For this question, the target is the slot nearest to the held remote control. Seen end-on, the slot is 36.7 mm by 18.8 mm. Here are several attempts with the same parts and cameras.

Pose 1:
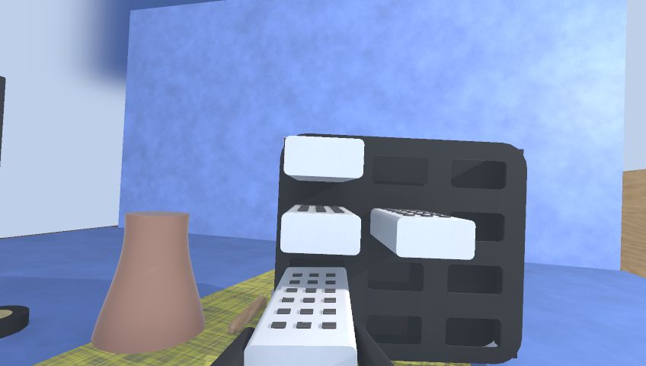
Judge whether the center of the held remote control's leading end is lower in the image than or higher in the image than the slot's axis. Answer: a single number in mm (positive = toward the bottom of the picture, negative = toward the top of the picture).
0.0
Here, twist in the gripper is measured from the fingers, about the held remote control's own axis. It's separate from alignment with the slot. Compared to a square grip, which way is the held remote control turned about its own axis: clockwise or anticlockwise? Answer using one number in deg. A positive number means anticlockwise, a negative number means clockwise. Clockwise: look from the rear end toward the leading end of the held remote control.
0.1
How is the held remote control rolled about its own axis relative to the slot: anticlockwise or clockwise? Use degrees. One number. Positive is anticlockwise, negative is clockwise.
2.9
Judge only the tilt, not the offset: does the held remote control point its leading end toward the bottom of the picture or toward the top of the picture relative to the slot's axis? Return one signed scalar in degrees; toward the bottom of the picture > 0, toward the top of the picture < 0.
-2.1
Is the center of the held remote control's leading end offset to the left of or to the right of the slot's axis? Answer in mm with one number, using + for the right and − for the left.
-0.5
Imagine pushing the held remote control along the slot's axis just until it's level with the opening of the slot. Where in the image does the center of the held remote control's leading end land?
(315,273)

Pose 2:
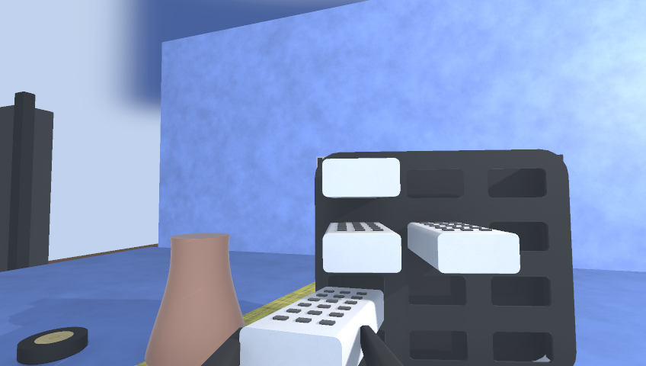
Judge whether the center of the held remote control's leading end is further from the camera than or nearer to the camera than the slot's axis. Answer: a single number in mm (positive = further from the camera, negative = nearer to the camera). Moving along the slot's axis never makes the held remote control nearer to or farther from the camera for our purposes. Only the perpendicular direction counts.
0.6
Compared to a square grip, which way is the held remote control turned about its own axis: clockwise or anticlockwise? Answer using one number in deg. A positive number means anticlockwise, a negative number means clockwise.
-1.4
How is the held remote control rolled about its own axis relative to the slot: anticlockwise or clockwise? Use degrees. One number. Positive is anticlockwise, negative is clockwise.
0.0
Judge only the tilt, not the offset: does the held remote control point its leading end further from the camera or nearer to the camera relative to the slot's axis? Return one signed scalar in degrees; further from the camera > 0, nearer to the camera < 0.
7.6
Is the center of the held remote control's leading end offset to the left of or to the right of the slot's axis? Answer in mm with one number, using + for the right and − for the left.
-3.4
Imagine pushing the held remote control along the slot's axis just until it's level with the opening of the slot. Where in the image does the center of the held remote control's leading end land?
(351,291)

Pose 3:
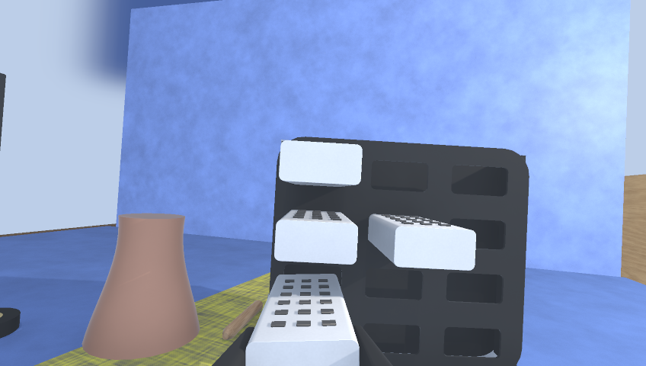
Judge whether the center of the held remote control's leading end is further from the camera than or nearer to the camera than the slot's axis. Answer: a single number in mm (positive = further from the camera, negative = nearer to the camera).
1.4
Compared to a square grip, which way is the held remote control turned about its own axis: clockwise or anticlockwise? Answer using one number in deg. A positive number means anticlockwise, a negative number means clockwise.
0.0
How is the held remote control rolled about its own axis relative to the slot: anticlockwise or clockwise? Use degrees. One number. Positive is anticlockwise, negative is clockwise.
3.6
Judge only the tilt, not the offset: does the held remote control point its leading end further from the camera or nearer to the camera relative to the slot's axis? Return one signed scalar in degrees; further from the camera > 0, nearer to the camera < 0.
1.3
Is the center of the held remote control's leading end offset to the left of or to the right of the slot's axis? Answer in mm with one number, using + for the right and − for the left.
-3.2
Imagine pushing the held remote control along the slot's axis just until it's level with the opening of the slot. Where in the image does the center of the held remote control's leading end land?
(307,282)

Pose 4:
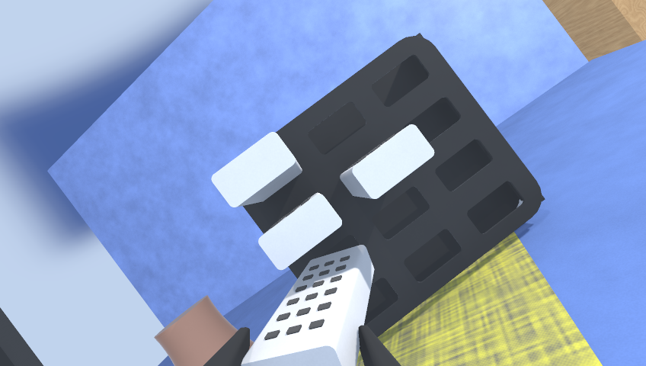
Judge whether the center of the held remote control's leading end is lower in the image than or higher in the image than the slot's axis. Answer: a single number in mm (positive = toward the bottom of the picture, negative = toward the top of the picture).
-2.0
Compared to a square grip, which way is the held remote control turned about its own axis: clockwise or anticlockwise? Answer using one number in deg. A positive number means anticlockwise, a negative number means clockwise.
21.7
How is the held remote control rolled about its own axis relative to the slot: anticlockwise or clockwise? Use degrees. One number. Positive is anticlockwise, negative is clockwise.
-16.2
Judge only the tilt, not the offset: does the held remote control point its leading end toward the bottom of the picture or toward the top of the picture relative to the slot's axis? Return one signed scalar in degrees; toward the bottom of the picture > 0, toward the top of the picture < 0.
-10.3
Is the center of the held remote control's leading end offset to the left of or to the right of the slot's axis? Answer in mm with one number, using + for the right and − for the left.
0.9
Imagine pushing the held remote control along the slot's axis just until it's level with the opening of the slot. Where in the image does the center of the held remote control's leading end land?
(338,258)

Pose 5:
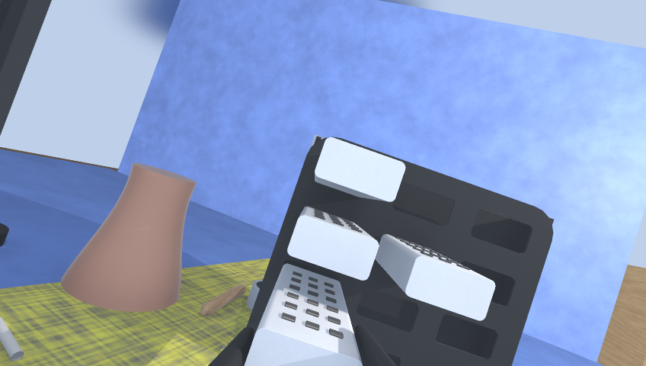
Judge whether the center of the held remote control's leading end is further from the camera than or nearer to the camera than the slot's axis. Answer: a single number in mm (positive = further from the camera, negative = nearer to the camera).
0.0
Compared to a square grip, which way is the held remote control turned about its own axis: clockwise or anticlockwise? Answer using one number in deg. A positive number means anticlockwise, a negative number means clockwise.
-19.6
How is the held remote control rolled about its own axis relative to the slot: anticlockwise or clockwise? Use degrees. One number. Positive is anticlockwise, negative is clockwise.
0.0
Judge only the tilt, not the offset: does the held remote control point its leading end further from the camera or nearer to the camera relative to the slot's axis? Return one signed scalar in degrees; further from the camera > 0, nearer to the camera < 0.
-0.1
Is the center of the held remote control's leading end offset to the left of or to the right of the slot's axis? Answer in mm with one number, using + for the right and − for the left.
-0.1
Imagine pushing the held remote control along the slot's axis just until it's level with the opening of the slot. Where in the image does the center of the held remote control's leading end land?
(308,282)

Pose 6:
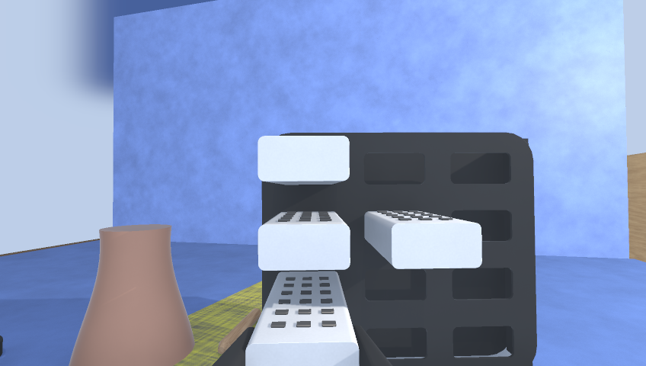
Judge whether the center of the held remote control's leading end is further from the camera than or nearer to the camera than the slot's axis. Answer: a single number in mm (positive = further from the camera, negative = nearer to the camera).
0.0
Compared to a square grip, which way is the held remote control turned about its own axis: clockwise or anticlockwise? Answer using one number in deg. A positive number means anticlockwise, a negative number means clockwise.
0.0
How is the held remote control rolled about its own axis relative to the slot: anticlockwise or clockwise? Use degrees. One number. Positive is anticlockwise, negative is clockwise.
0.0
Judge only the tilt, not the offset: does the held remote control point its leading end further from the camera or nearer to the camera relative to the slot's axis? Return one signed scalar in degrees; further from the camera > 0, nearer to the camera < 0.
0.0
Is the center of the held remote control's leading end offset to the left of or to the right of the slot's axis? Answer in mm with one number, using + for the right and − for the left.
0.0
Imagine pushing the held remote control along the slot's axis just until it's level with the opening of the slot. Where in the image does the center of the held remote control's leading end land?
(308,286)
